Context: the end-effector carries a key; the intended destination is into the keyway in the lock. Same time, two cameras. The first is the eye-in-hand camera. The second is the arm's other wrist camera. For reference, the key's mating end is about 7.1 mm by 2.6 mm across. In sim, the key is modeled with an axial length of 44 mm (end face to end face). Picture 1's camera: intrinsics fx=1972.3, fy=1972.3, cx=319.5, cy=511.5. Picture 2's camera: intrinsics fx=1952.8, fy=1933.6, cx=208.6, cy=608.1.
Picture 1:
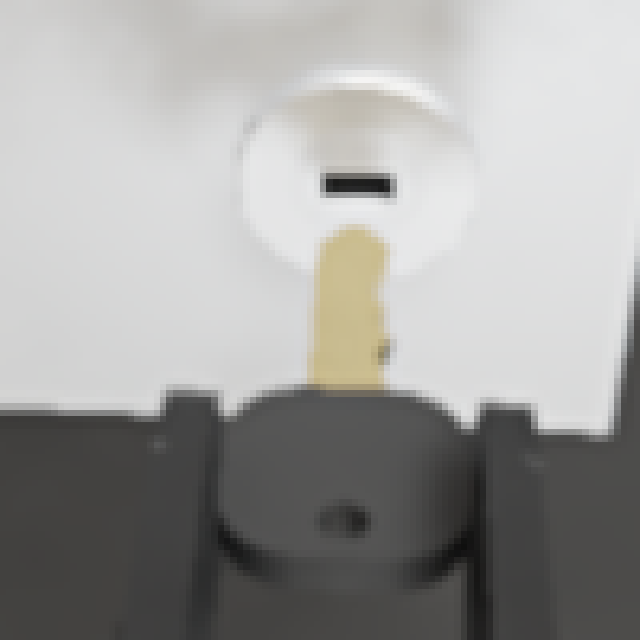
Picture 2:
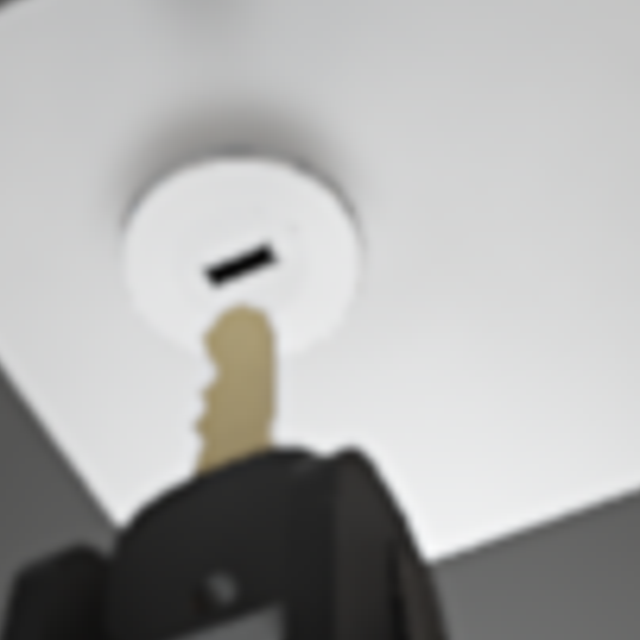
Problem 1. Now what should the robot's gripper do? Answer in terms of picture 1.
It's lined up and straight, so slide it straight in.
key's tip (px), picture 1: [355, 236]
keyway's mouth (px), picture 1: [358, 185]
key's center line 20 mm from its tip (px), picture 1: [350, 376]
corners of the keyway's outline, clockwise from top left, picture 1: [319, 171], [398, 174], [396, 200], [318, 197]
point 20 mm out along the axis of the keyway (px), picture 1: [352, 316]
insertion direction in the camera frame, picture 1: [0.04, -0.69, 0.72]
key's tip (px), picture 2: [238, 315]
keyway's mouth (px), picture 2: [240, 265]
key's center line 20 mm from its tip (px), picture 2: [231, 451]
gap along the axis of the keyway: 8.2 mm
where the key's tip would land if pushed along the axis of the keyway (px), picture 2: [240, 265]
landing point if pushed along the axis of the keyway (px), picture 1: [358, 185]
